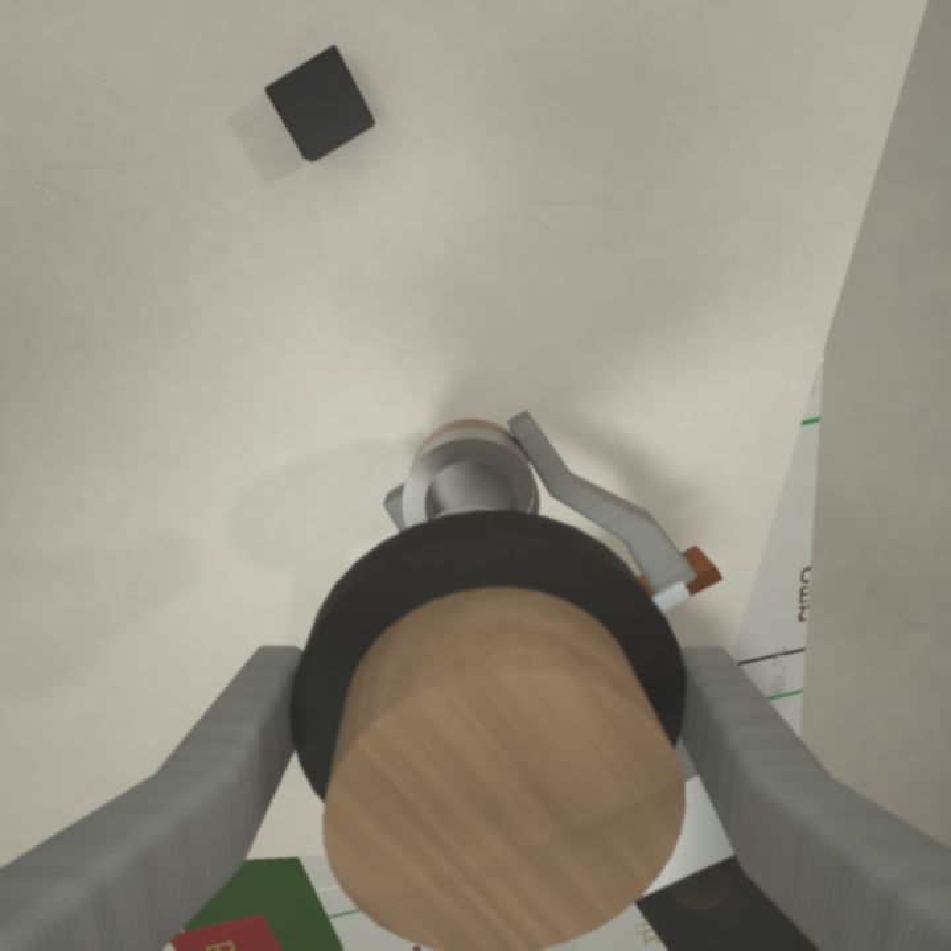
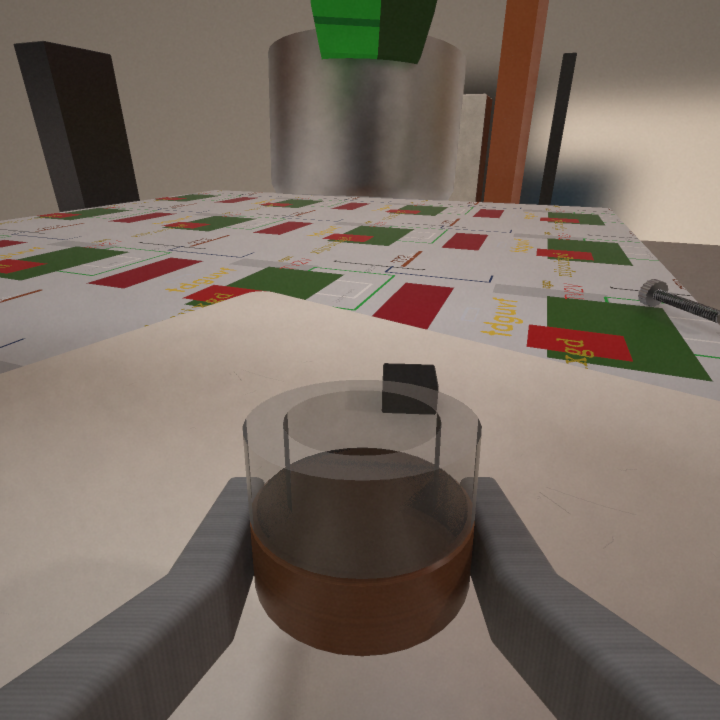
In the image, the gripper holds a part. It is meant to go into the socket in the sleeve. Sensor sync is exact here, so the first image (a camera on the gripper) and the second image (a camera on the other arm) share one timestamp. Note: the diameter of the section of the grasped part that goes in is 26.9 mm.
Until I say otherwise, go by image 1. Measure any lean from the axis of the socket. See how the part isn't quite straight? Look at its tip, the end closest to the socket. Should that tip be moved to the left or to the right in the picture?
Right

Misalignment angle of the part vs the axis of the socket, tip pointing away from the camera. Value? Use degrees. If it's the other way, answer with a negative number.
-2

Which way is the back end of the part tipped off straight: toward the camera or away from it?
The back end is tipped away from the camera.
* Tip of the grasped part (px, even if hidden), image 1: (470, 556)
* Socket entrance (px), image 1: (471, 505)
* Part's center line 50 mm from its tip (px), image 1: (490, 699)
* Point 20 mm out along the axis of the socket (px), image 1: (470, 531)
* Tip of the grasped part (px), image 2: (362, 197)
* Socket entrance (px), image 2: (362, 417)
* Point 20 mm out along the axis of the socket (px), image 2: (362, 302)
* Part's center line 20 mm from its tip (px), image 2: (368, 41)
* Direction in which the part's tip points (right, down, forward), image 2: [-0.04, 0.94, 0.33]
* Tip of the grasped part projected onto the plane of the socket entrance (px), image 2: (362, 417)
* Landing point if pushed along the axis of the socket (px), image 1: (471, 505)

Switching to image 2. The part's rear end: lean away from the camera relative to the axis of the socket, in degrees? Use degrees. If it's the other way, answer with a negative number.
-3

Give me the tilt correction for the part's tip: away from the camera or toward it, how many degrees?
Toward the camera, 3°
